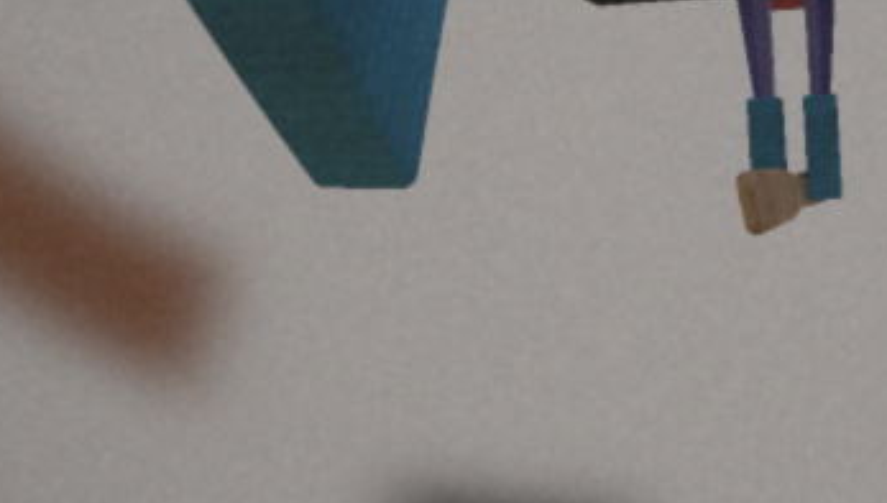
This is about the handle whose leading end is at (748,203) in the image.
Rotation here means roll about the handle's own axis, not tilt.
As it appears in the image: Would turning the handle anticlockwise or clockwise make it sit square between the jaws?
clockwise

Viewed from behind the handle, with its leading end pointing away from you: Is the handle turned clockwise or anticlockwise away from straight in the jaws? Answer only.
clockwise
